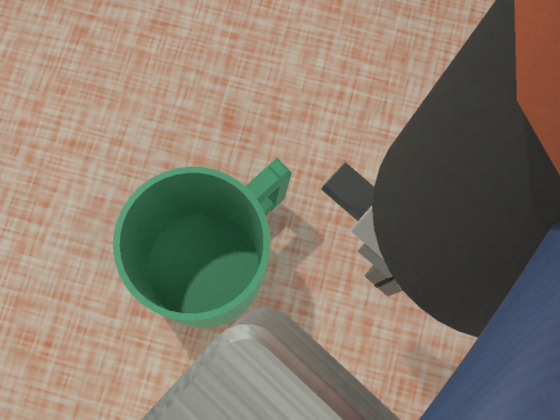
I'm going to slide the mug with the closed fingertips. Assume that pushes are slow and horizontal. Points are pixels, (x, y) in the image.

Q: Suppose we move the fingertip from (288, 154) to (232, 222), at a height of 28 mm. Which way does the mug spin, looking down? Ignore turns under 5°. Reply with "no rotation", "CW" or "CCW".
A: no rotation
